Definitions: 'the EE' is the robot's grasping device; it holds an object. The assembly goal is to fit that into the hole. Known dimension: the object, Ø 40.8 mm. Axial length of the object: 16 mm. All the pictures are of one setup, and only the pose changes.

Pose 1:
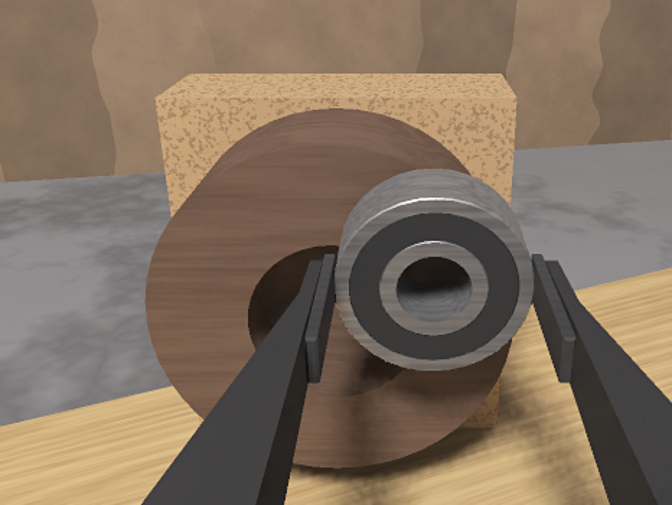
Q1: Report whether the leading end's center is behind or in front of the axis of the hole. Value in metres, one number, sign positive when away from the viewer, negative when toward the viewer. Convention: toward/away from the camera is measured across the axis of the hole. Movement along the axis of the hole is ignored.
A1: -0.0210
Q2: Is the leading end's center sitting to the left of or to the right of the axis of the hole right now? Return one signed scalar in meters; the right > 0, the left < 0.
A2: +0.0211
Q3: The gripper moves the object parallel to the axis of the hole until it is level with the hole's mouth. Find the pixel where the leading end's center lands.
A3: (431, 249)
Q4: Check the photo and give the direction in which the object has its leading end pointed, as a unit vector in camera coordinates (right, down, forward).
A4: [0.00, -0.43, 0.90]

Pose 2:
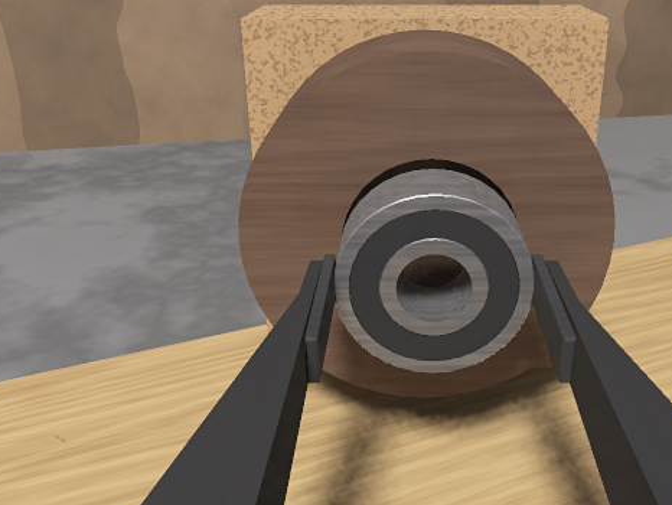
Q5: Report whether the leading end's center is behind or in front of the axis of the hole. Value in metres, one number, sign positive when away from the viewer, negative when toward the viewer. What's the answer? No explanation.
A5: -0.0001
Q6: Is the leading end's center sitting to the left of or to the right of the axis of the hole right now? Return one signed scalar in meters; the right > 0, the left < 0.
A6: 0.0000
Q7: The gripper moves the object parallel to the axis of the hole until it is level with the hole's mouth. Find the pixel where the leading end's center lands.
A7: (430, 243)
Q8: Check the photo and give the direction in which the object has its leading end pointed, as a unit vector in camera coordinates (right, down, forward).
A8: [0.00, -0.39, 0.92]

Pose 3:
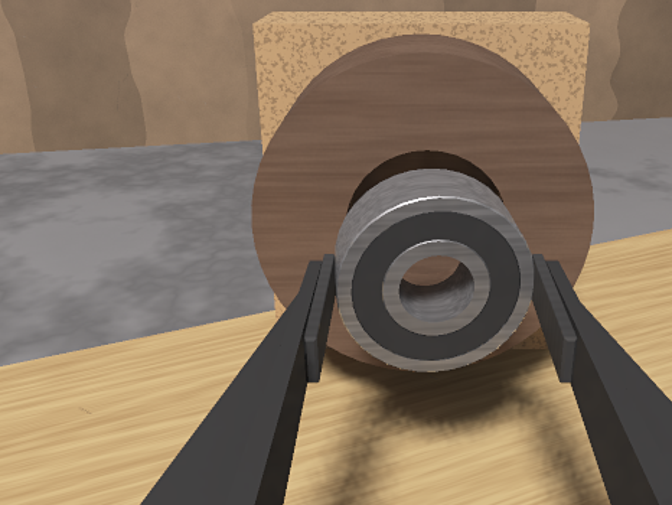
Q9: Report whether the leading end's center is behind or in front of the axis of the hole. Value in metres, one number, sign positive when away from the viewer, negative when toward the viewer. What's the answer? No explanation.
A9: -0.0031
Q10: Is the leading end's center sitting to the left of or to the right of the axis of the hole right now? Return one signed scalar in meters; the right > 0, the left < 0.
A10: -0.0003
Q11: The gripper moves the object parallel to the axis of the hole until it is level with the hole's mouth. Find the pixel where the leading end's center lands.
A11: (424, 217)
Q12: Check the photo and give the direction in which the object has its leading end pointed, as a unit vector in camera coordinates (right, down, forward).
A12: [-0.10, -0.41, 0.90]

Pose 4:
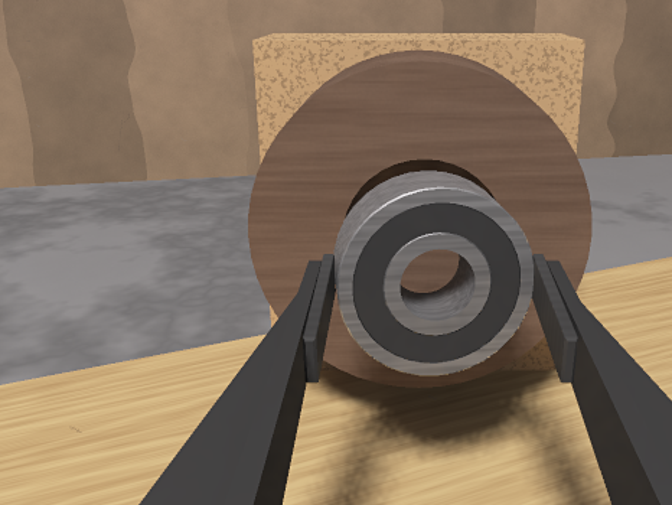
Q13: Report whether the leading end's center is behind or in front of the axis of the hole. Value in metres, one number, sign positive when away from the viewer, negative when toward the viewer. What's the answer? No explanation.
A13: -0.0025
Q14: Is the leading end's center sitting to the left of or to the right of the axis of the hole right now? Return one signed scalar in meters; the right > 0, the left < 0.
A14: -0.0001
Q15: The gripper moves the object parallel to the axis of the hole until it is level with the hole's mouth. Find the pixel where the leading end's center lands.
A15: (422, 229)
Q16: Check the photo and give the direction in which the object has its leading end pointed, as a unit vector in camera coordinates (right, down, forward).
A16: [-0.14, -0.28, 0.95]

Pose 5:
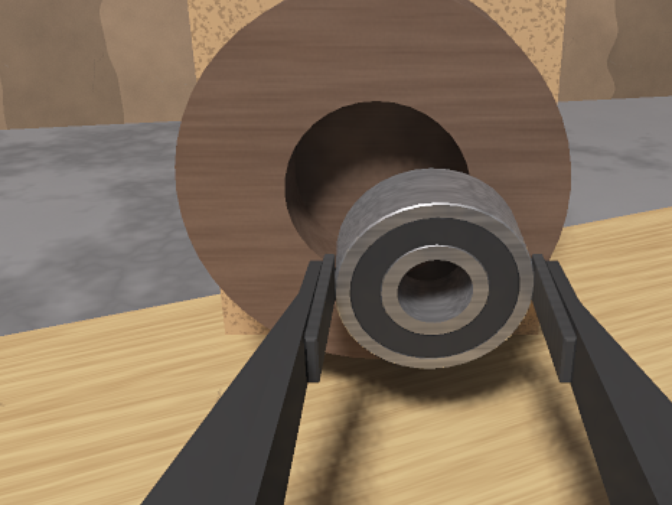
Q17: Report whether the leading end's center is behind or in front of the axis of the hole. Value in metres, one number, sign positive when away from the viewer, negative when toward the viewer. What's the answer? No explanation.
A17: +0.0123
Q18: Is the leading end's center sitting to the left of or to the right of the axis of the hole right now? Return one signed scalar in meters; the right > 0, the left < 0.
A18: +0.0114
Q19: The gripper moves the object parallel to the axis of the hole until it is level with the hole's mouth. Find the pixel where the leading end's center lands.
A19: (428, 244)
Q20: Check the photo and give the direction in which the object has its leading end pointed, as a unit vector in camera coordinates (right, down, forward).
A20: [-0.06, -0.49, 0.87]

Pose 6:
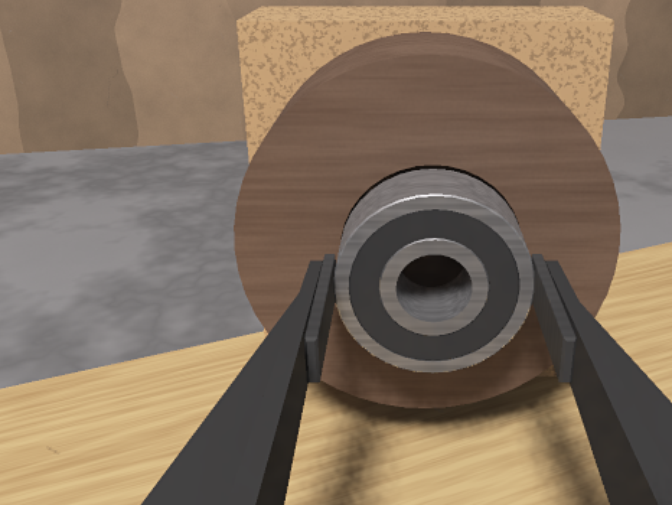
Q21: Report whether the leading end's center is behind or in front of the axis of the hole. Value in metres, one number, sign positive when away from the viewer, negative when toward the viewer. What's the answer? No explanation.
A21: 0.0000
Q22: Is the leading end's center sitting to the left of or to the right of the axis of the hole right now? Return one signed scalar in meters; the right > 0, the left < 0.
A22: 0.0000
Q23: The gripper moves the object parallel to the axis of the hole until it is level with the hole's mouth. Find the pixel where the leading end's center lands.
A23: (431, 251)
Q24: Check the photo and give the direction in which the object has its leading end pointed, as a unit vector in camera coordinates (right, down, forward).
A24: [0.00, -0.39, 0.92]

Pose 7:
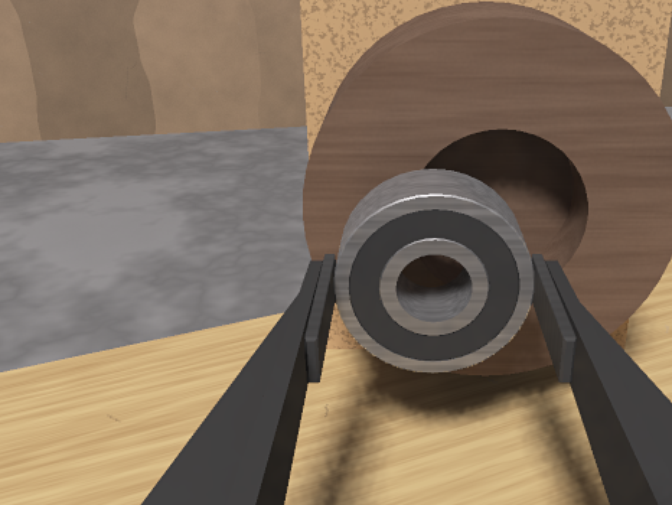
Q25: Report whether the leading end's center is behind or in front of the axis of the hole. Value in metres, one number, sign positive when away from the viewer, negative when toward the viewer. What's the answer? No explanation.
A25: +0.0035
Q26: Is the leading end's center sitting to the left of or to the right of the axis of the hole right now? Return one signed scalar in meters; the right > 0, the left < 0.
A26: -0.0162
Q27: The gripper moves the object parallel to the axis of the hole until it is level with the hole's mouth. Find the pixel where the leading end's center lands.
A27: (430, 244)
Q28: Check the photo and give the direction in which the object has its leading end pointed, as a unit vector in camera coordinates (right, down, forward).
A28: [0.00, -0.39, 0.92]

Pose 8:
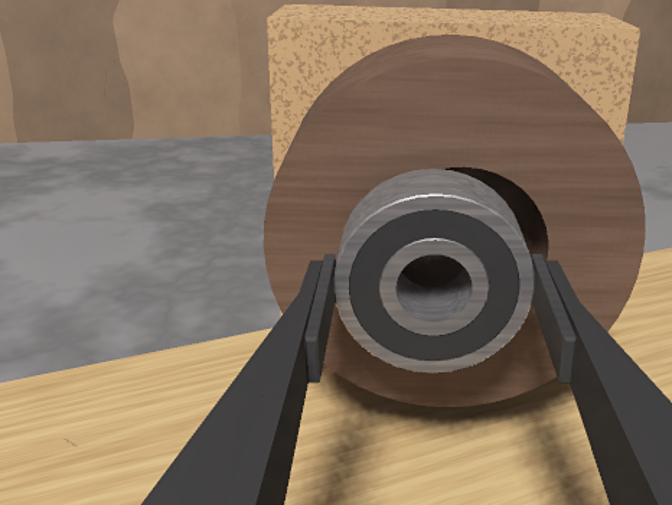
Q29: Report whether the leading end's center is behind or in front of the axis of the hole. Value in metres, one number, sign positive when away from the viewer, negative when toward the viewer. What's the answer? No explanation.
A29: -0.0019
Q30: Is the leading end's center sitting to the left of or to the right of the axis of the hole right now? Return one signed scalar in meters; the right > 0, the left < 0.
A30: -0.0061
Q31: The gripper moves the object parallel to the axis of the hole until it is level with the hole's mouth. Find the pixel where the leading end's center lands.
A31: (430, 249)
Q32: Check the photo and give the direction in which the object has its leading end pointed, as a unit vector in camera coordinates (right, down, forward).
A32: [0.00, -0.39, 0.92]
